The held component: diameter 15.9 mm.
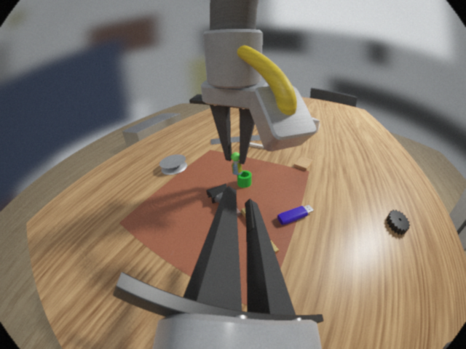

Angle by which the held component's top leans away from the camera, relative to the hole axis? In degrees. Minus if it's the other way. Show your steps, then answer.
If it were straight, the held component would be seen about 56° from end-on
It's seen about 65° from end-on
Its top leans 65 - 56 = 9° farther from the camera, so its leading end points closer to the camera
Answer: 9
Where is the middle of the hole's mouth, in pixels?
(244, 174)
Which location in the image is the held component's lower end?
(237, 173)
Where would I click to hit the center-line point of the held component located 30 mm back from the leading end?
(235, 155)
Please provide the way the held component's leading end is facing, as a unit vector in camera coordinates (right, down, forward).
[0.10, 0.89, 0.43]
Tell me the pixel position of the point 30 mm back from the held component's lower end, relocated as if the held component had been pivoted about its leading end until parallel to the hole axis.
(236, 156)
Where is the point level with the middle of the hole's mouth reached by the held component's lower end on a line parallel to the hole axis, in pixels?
(237, 175)
